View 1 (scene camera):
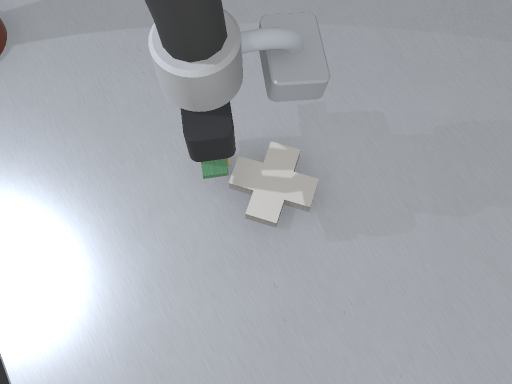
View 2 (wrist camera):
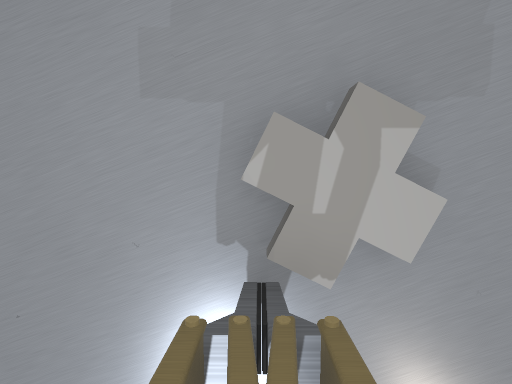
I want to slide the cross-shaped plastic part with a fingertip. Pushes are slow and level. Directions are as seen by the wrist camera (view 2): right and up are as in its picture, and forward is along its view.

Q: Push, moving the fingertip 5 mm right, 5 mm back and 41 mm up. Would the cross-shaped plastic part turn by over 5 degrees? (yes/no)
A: yes

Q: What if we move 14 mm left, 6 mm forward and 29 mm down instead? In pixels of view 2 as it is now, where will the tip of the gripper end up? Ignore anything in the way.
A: (230, 360)

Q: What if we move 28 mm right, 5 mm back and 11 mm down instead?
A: (327, 331)
